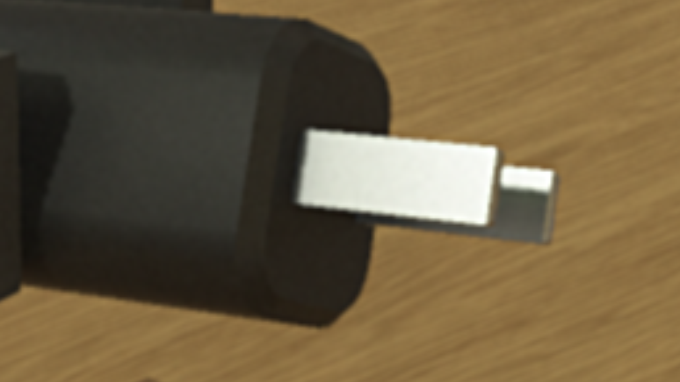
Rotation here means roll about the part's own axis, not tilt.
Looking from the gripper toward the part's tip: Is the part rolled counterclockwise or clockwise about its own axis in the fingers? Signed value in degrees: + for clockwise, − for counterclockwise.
-22.6

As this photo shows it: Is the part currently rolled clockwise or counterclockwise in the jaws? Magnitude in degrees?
22.6° clockwise
